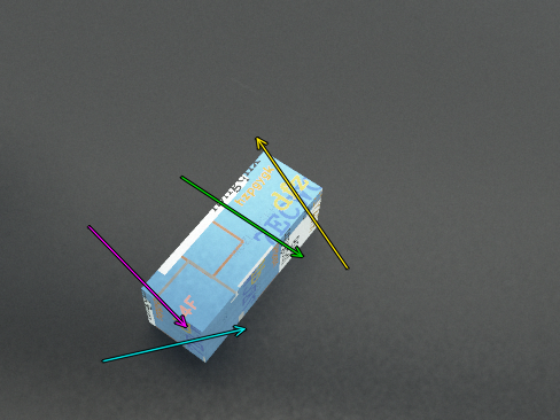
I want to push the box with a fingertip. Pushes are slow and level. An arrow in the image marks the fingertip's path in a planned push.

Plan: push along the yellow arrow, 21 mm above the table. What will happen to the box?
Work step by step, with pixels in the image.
The push goes from [347, 268] to [257, 138].
In the image, it goes mostly up.
The center of mass is at [235, 255]. Projected to the push's height, it's at [234, 243].
The push's line passes right of the center of mass.
Pushing up, right of the center of mass, turns it counterclockwise.
Answer: It slides, and turns counterclockwise by about 45° (seen from above).
